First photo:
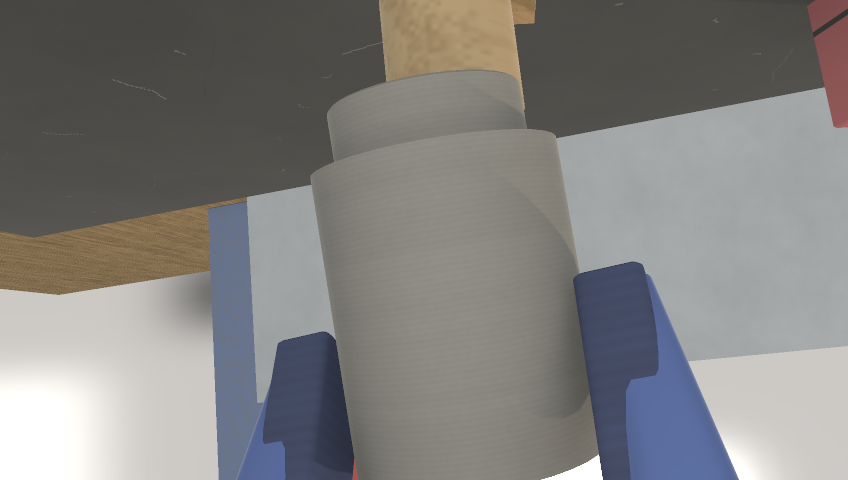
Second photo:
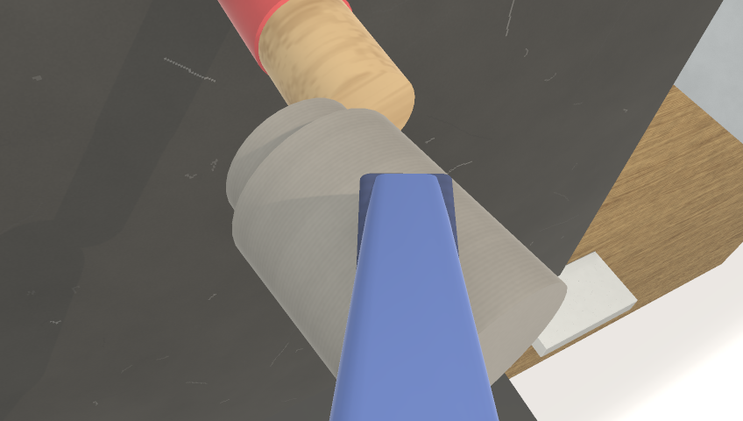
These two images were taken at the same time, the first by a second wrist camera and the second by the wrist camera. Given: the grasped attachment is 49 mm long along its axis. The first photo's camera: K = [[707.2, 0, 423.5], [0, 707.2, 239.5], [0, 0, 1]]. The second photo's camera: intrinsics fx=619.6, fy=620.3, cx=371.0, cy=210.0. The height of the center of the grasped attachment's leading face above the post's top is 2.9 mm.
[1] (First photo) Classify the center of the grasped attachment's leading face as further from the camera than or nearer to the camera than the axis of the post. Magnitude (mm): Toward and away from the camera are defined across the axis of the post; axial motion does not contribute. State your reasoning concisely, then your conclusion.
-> The first photo: leading end at (422, 100), post at (457, 117)
The second photo: leading end at (292, 160), post at (365, 119)
Let g be the gap along the axis, d the offset away from the first photo's camera, and s the offset to the right in the first photo
s ≈ -4.8 mm
In the first photo it looks -2.8 mm out along the axis: 0.94 g + 0.35 d + 0.01 s = -2.8
In the second photo it looks -14.8 mm across the axis (right is positive): 0.74 d + 0.67 s = -14.8
Solving: g = 2.9 mm, d = -15.7 mm
So: 15.7 mm nearer

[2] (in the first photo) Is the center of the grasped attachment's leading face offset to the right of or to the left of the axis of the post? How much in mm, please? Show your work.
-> Leading end at (422, 100), post at (457, 117)
Gap along the axis ≈ 2.9 mm
Pushed straight on, it lands at (420, 81)
Its miss has a component of 32.2 px to the left
Scale that way ≈ 6.68 px/mm
Offset = 32.2 / 6.68 = 4.8 mm
So: 4.8 mm left

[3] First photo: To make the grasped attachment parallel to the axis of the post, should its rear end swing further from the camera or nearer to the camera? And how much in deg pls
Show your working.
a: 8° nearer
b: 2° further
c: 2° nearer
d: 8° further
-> If it were straight, the grasped attachment would be seen about 68° from end-on
It's seen about 76° from end-on
Its rear end leans 76 - 68 = 8° further from the camera, so its leading end points nearer to the camera
So: a
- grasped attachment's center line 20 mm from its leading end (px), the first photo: (446, 243)
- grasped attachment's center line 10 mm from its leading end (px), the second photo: (324, 196)
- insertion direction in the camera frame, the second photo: [-0.47, -0.72, 0.51]
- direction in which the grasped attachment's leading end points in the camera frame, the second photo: [-0.61, -0.64, 0.46]
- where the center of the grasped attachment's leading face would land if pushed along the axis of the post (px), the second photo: (285, 149)

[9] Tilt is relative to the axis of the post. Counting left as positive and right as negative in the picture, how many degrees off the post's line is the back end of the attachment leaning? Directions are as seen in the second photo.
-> -9°

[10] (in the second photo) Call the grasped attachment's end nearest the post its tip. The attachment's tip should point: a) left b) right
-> b
